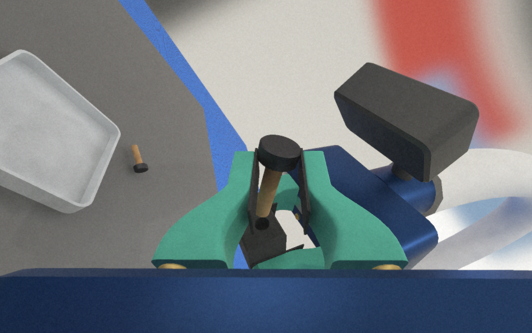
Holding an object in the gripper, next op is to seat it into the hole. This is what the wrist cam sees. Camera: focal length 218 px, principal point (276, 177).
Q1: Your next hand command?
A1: Tilt the object's rear end 15 degrees to the left and 6 degrees nearer to the camera, pivoting on its leading end. Move the object 1 mm nearer to the camera. Then push it straight in.

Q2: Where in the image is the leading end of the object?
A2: (261, 211)

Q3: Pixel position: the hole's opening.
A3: (262, 223)

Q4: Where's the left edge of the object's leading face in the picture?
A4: (254, 210)

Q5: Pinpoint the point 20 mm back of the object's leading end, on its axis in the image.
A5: (272, 175)

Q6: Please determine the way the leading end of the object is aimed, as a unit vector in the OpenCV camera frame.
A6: [-0.24, 0.78, 0.58]

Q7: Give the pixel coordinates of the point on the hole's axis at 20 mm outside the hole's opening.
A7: (259, 195)

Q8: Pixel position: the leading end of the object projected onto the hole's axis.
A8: (261, 213)

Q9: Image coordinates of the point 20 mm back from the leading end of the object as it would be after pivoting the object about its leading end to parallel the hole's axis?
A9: (258, 179)

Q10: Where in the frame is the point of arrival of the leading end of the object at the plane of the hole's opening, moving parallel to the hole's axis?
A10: (262, 221)
